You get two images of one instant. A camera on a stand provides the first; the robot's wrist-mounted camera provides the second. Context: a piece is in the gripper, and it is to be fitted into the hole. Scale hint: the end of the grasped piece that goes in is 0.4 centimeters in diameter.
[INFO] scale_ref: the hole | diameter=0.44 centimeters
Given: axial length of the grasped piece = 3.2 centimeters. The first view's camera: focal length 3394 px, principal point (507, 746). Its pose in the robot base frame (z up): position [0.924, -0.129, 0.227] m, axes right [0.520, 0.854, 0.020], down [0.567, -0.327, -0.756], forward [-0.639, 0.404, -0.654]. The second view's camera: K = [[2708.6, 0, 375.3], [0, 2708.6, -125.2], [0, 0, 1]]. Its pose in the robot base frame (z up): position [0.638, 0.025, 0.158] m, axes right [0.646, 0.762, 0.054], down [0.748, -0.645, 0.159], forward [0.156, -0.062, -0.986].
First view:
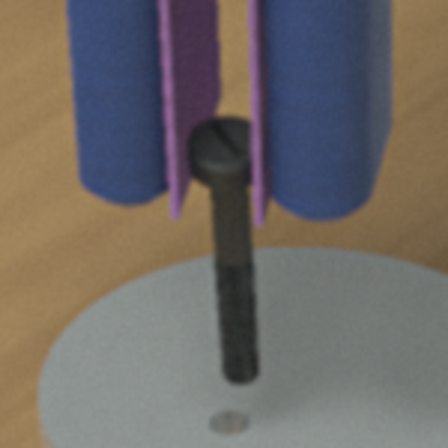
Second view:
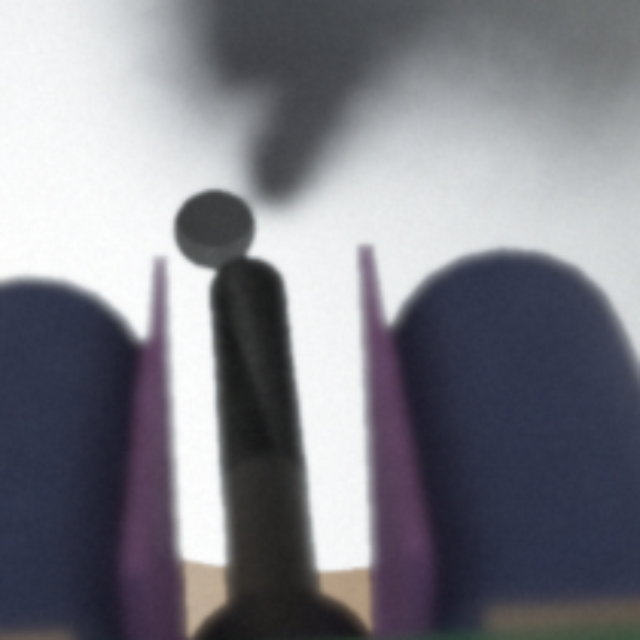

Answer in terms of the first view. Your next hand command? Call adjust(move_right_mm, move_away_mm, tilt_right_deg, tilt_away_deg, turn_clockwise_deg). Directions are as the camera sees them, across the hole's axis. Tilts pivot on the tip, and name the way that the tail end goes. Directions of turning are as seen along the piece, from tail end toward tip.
adjust(-1.4, 1.2, 1, 13, 0)
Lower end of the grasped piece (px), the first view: (241, 372)
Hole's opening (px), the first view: (229, 422)
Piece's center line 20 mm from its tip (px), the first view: (232, 230)
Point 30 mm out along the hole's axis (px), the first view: (219, 168)
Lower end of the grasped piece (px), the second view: (247, 289)
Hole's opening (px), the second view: (214, 230)
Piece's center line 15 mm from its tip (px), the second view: (262, 465)
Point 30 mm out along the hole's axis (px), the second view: (210, 446)
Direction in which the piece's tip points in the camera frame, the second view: [-0.09, -0.37, 0.93]
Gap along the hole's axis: 7.0 mm
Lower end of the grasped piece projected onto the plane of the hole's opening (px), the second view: (246, 246)
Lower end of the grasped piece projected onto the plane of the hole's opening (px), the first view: (243, 429)
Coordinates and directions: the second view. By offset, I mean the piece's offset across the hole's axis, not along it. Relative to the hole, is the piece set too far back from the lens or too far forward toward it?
Too far back from the lens, 0.9 mm.
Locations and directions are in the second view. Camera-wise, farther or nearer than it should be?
Farther
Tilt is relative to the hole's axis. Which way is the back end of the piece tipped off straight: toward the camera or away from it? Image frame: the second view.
The back end is tipped away from the camera.
